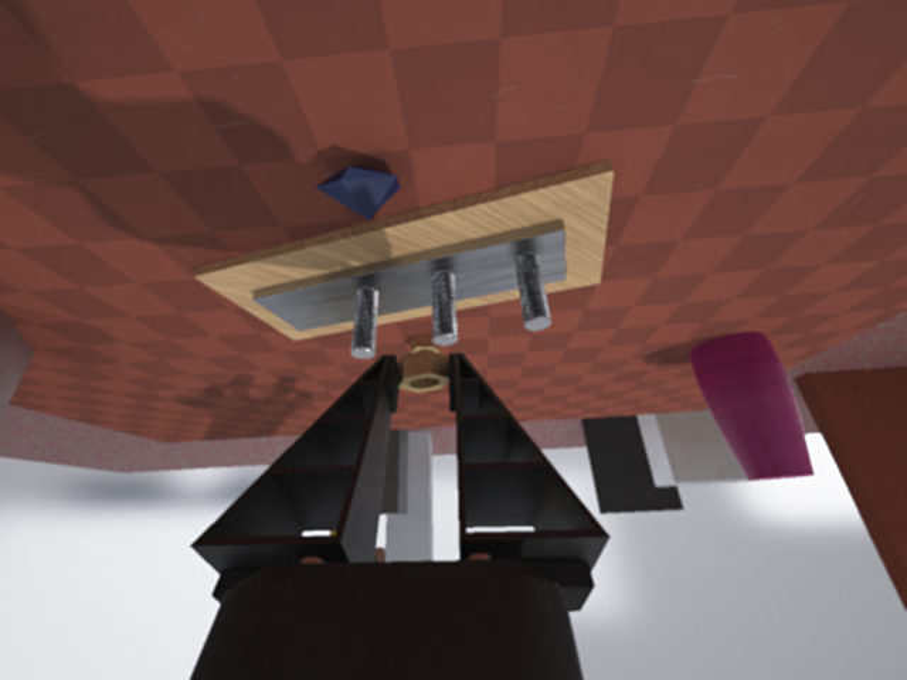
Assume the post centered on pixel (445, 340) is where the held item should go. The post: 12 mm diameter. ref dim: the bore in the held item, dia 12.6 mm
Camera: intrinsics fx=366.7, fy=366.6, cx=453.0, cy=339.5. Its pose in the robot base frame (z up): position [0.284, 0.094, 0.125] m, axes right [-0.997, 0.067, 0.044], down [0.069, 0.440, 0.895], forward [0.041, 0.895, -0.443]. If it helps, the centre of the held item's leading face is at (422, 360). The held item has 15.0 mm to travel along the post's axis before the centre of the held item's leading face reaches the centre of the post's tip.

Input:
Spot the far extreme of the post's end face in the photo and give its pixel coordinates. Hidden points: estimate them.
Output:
(445, 345)
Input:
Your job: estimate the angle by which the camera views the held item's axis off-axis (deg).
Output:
66 degrees
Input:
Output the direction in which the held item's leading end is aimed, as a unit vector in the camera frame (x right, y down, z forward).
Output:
[-0.11, -0.89, 0.44]
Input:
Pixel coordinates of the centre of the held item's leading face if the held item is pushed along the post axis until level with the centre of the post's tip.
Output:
(422, 328)
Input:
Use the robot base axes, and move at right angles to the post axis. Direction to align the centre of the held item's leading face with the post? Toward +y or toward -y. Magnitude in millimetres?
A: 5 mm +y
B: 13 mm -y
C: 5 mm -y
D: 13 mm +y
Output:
D
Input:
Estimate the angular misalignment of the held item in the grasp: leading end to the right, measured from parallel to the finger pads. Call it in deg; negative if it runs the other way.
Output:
-5
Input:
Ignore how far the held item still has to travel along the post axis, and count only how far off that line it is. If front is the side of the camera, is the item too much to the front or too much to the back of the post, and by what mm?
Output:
Too much to the front, 12 mm.
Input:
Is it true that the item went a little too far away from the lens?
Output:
No
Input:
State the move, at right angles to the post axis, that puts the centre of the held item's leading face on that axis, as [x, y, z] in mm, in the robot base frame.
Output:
[-9.0, 12.9, 0.0]
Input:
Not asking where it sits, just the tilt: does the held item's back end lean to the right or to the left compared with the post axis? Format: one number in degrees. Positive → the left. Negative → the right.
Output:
-4
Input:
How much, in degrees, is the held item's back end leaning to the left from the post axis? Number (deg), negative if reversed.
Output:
-4
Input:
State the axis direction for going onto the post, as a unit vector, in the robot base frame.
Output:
[0.00, 0.00, -1.00]
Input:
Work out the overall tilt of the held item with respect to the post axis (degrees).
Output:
4 degrees
